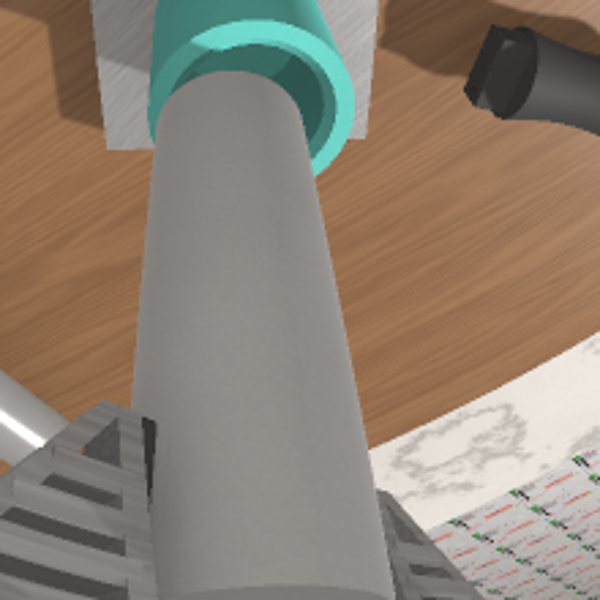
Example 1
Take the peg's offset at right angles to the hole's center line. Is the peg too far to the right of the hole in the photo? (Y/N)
N

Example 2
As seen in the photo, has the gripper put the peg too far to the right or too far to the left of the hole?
It has put it too far to the left.

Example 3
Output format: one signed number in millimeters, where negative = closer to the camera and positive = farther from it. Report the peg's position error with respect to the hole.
1.3

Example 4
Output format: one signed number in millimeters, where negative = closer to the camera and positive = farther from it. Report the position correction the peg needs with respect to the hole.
-1.3

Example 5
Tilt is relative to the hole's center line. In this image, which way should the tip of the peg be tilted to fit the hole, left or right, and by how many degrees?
Left, 2 degrees

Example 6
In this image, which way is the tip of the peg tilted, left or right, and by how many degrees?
Right, 2 degrees

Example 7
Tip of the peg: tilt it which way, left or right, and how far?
2° to the left
